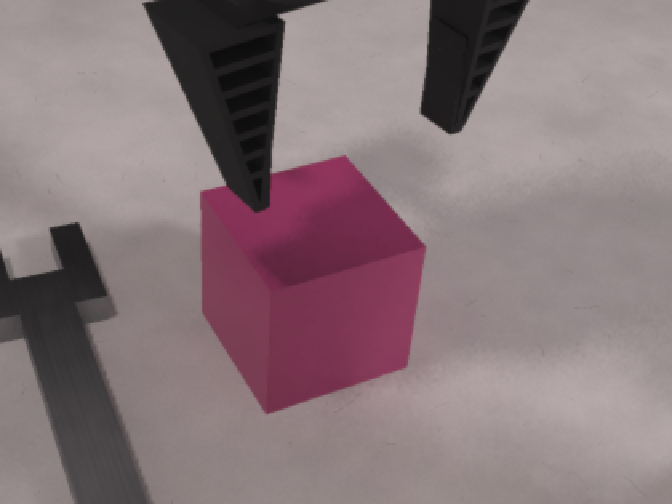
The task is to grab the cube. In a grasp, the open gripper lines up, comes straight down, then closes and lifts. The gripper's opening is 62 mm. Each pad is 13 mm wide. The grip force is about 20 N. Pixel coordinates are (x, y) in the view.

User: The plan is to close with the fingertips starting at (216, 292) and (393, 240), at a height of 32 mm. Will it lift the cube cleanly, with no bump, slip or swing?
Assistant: Yes
